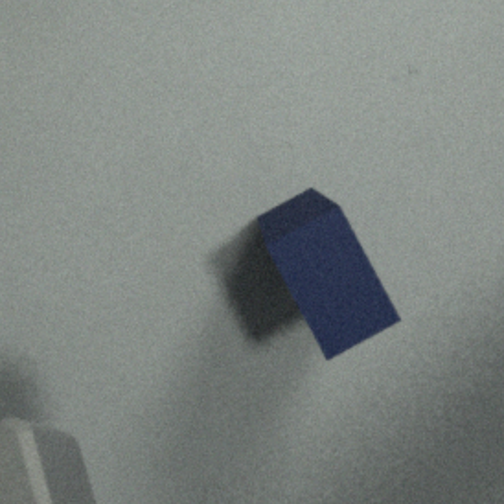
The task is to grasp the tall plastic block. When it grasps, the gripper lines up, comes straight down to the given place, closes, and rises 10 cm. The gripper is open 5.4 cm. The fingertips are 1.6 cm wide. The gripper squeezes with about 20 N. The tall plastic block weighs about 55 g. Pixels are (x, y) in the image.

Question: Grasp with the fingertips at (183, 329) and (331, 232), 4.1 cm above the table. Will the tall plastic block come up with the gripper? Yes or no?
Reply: No
